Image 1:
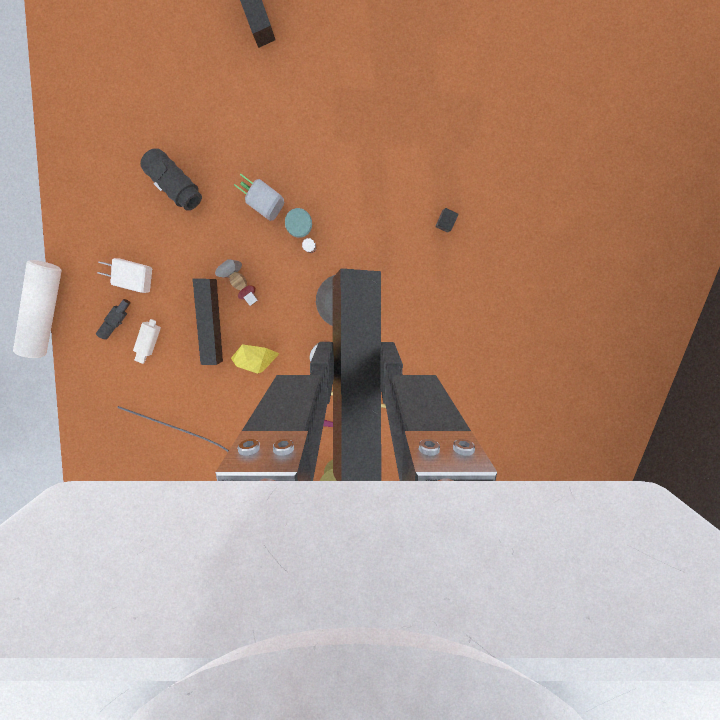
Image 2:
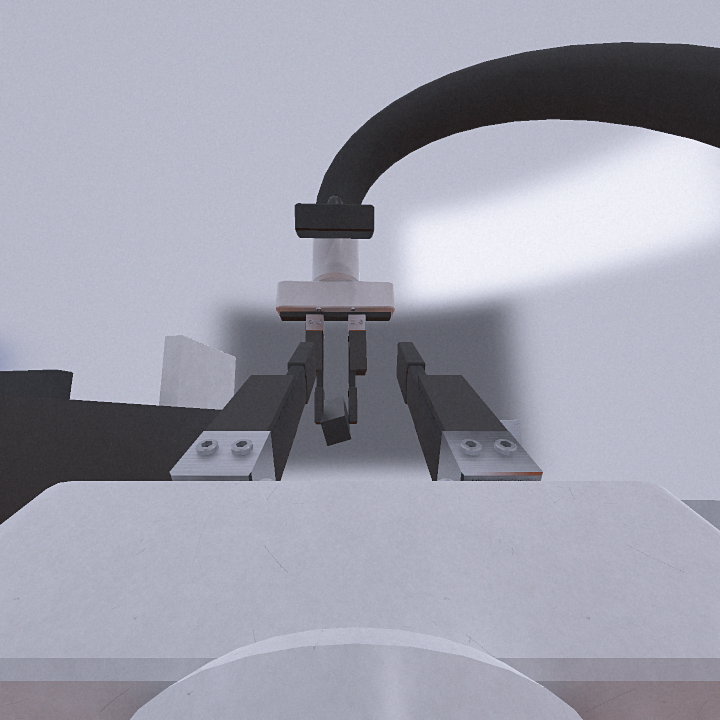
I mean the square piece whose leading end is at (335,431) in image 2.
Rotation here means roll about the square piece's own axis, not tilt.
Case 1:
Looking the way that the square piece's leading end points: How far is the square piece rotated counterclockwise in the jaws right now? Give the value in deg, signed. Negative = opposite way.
-15.6

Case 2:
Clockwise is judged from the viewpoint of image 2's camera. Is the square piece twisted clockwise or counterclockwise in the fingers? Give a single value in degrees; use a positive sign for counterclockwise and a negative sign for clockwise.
15.6
